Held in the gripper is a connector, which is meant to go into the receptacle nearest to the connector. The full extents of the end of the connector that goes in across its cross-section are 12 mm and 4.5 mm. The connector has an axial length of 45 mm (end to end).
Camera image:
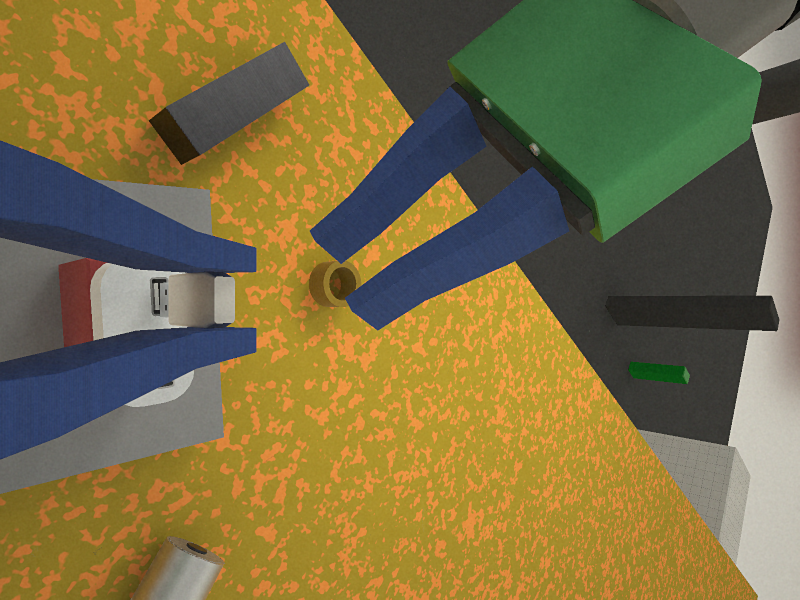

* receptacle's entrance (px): (160, 296)
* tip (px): (166, 299)
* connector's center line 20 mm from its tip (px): (189, 299)
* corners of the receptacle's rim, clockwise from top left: (151, 279), (166, 278), (168, 313), (153, 314)
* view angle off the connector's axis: 20°
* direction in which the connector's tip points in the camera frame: [-0.71, 0.00, 0.71]
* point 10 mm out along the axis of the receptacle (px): (170, 296)
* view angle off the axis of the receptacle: 18°
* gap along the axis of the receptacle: 3 mm
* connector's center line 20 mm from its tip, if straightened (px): (187, 300)
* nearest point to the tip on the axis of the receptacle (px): (163, 296)
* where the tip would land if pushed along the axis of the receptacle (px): (163, 299)
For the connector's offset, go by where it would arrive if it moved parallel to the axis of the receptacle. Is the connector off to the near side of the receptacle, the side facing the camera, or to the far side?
far
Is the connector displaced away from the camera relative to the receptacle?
Yes
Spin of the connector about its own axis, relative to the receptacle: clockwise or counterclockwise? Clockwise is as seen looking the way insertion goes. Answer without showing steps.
clockwise
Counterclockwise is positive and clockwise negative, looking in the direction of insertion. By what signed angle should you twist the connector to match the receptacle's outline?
+3°
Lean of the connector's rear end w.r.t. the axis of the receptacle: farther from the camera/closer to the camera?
farther
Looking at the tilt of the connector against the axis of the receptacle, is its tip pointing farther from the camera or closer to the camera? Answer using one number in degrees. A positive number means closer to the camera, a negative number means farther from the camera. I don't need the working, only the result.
2
